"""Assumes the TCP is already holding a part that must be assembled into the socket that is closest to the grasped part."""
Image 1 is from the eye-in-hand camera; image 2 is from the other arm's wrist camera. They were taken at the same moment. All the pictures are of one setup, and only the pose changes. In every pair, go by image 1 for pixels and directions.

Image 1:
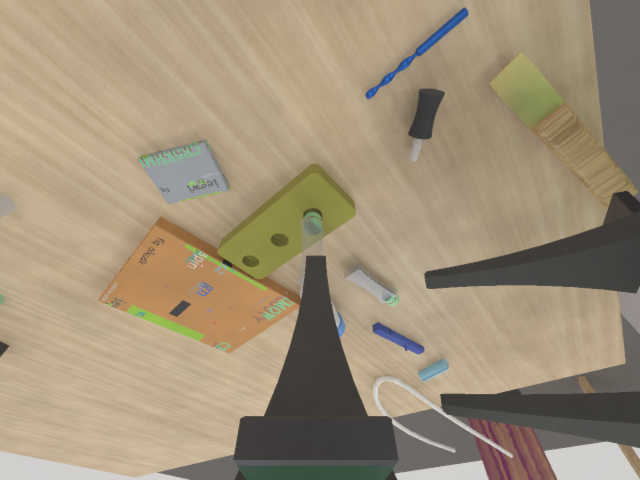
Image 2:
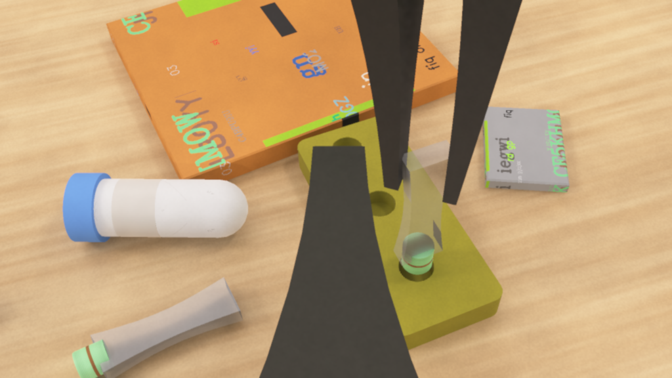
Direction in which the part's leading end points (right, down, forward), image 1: [0.00, -0.66, 0.75]

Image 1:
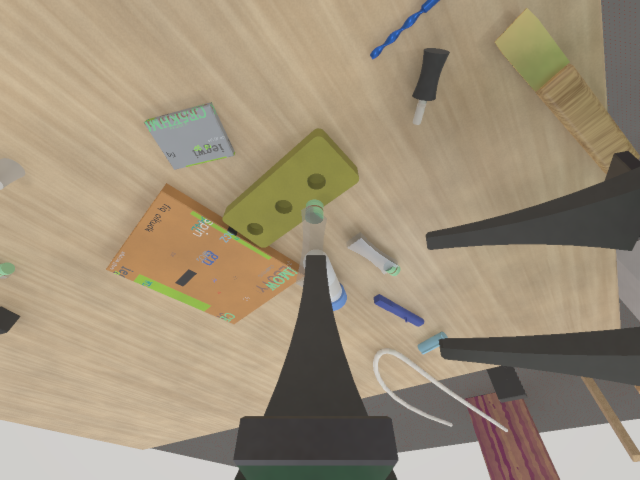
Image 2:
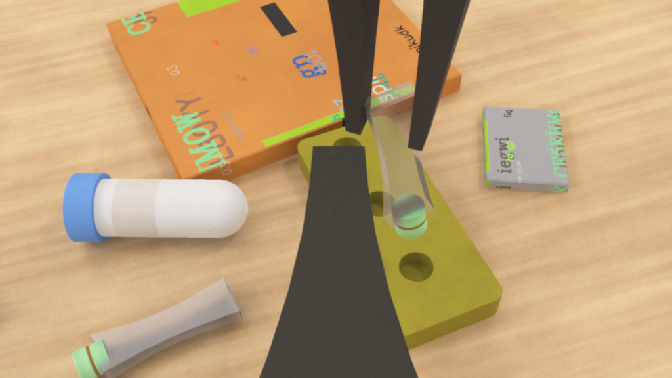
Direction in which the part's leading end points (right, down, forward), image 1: [0.03, -0.81, 0.59]

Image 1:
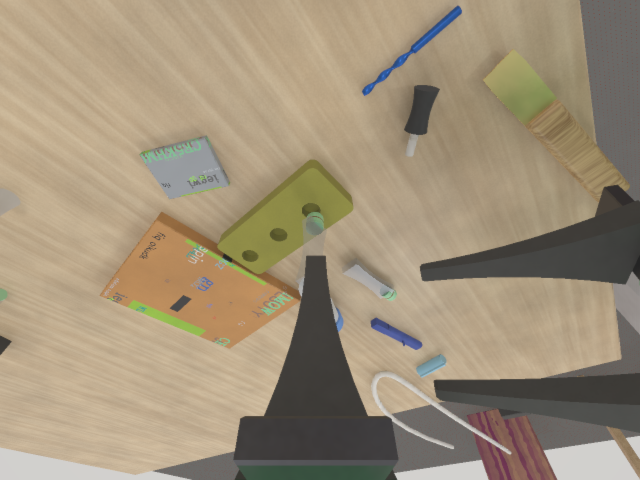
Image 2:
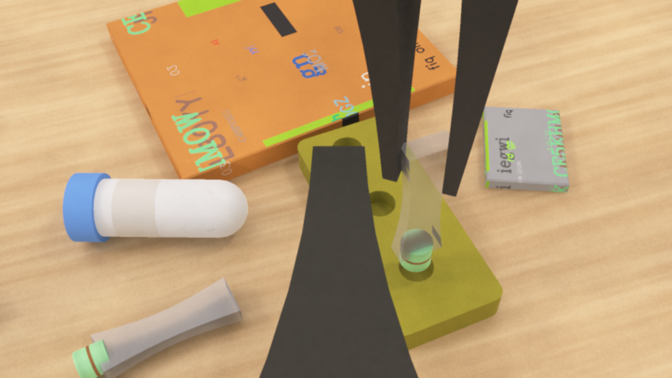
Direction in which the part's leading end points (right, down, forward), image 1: [0.03, -0.66, 0.75]

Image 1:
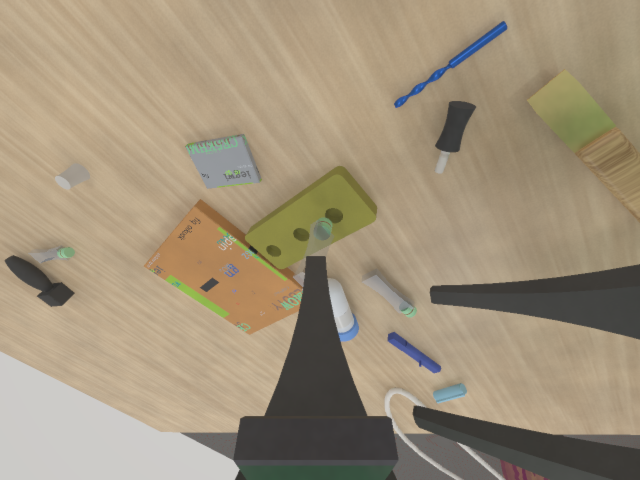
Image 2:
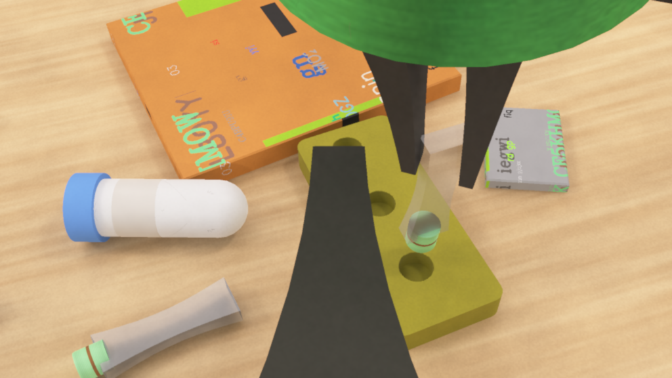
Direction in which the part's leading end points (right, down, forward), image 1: [0.17, -0.58, 0.80]
